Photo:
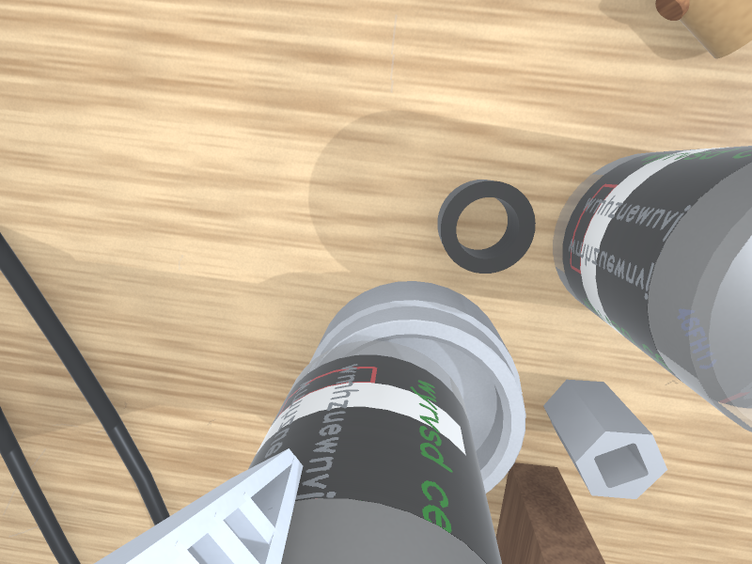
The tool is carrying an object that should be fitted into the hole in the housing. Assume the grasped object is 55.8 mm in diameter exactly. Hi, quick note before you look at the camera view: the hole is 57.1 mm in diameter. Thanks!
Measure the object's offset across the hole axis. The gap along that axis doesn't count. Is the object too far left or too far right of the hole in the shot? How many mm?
Left, 11 mm
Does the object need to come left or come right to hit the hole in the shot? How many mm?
Right, 11 mm
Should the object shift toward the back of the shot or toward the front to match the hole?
Toward the back
